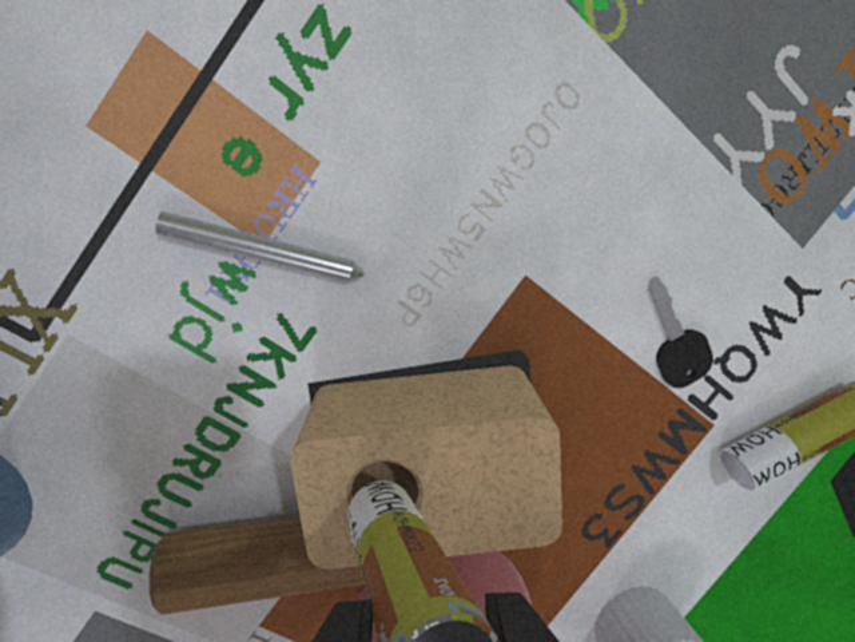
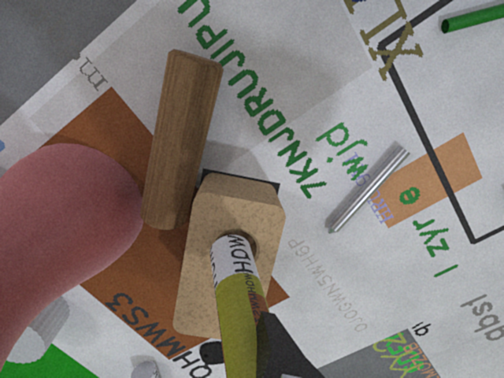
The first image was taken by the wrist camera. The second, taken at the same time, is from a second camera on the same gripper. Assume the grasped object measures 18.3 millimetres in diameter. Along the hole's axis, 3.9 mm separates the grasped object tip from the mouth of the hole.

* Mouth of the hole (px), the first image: [385, 494]
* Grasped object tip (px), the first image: [380, 513]
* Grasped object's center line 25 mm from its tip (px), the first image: [397, 554]
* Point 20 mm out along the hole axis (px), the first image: [382, 542]
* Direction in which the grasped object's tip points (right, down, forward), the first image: [-0.25, -0.01, 0.97]
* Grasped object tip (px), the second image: [229, 250]
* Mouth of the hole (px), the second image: [236, 250]
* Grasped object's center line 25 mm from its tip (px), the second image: [239, 295]
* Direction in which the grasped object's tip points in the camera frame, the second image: [-0.20, -0.52, 0.83]
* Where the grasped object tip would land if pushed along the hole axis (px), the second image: [230, 246]
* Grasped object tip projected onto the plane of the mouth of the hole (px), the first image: [380, 504]
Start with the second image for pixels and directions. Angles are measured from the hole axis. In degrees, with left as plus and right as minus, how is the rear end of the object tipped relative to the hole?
-11°
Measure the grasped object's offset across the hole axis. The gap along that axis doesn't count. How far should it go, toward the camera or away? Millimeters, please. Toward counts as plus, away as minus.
-2.1 mm
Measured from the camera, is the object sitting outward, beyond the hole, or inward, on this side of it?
Inward
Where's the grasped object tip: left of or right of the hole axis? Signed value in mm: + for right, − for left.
-2.9
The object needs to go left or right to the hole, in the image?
Right
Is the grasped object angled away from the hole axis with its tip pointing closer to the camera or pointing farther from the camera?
Closer
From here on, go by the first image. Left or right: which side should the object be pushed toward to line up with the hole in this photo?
right
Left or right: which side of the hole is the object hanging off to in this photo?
left
